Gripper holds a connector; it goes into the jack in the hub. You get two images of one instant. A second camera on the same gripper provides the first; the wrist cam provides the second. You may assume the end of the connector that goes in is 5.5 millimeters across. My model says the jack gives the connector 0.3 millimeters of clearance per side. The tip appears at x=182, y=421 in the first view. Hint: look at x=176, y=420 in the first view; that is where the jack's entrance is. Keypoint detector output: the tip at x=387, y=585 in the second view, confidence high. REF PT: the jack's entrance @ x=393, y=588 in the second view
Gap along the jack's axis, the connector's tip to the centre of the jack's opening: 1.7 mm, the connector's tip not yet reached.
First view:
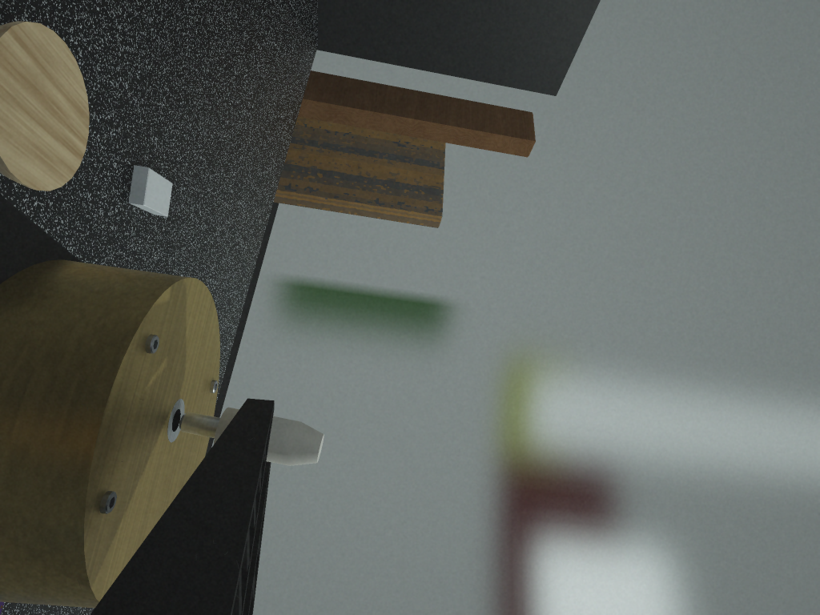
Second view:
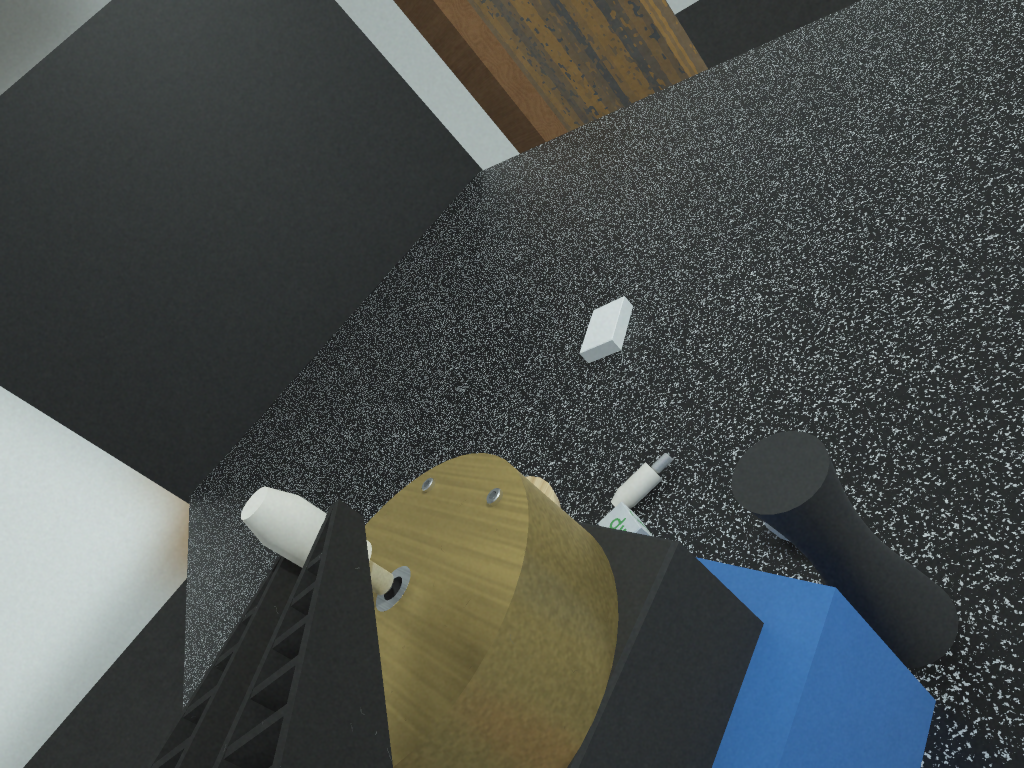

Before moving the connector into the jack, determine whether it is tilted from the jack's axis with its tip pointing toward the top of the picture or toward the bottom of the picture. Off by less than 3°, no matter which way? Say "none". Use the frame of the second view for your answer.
none
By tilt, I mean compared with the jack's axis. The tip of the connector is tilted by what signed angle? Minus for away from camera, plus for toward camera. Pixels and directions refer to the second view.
-5°
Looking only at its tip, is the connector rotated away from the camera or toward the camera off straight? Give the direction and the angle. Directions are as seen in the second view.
Away from the camera, 5°
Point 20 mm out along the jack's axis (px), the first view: x=251, y=428
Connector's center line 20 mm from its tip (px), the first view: x=255, y=435
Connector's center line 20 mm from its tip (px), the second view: x=322, y=545
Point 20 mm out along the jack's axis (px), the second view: x=327, y=544
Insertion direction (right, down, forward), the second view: [0.65, 0.63, 0.43]
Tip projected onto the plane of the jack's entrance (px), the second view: x=392, y=589
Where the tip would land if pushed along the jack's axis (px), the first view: x=175, y=420
